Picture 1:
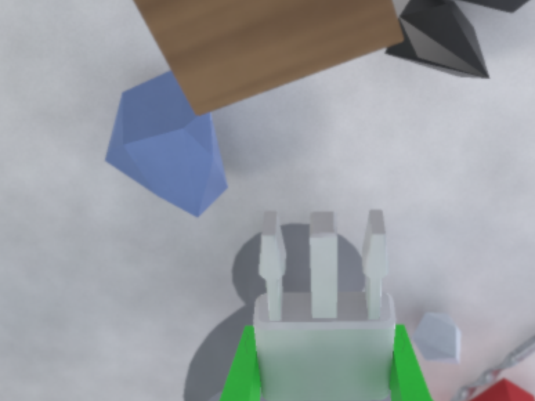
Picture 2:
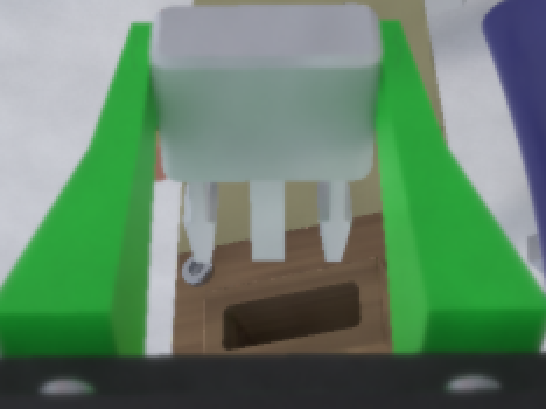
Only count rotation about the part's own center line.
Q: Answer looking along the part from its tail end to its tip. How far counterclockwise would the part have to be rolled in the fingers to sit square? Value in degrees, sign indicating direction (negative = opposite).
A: 0
